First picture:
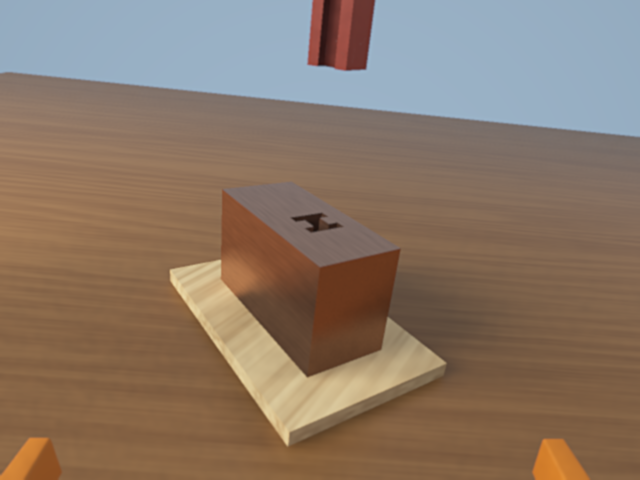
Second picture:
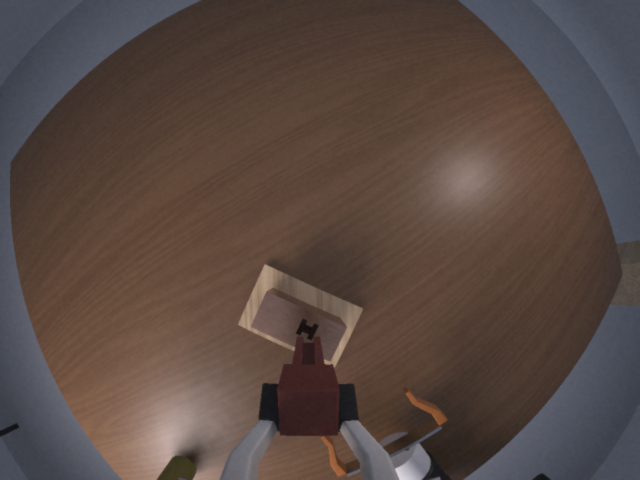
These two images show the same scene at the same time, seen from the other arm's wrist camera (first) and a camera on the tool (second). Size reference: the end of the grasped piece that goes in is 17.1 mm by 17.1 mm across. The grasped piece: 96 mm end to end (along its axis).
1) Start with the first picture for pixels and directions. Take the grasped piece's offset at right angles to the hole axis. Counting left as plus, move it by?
2 mm
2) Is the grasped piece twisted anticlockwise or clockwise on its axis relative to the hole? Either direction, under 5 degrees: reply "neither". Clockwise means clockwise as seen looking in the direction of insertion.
anticlockwise
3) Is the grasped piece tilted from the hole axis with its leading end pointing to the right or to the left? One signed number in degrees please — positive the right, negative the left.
0
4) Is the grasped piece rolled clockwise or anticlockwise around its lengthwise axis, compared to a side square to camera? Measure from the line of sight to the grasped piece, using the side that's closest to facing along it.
clockwise
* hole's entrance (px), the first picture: [316, 222]
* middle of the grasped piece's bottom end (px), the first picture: [337, 67]
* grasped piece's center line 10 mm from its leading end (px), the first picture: [340, 39]
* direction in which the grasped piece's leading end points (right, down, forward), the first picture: [-0.10, 0.91, 0.41]
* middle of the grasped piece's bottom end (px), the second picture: [308, 347]
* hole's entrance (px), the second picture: [307, 329]
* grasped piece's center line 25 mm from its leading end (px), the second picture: [308, 358]
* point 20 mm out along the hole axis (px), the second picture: [307, 334]
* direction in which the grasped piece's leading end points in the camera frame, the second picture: [-0.04, 0.12, 0.99]
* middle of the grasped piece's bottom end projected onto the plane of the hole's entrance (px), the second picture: [307, 327]
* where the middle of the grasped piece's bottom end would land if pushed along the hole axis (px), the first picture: [320, 221]
